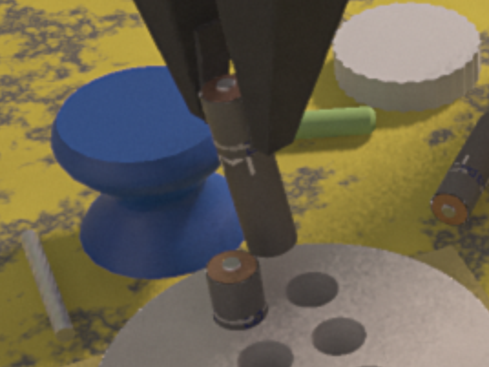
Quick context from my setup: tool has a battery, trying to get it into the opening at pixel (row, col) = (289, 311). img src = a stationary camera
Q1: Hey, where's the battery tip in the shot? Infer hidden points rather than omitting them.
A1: [272, 242]
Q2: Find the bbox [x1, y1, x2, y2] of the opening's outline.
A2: [285, 271, 338, 307]
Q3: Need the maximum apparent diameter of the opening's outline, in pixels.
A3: 54 px
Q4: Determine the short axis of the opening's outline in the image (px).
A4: 35 px
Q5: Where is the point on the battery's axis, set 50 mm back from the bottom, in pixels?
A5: [226, 87]
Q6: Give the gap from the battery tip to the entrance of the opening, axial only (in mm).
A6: 8.6 mm
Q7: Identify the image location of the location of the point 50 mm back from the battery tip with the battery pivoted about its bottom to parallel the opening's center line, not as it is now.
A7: [248, 90]
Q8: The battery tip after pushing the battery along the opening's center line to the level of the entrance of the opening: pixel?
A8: [276, 266]
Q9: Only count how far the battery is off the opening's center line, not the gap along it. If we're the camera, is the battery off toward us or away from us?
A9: away from us
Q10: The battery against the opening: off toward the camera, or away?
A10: away
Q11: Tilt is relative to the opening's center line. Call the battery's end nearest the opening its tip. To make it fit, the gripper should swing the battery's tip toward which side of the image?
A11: Left
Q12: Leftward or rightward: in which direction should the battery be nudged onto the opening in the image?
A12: Rightward
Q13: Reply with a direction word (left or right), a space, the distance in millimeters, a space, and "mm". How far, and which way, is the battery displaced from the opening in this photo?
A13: left 8.7 mm
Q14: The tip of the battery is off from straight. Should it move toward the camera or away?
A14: away
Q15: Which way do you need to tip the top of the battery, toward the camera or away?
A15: toward
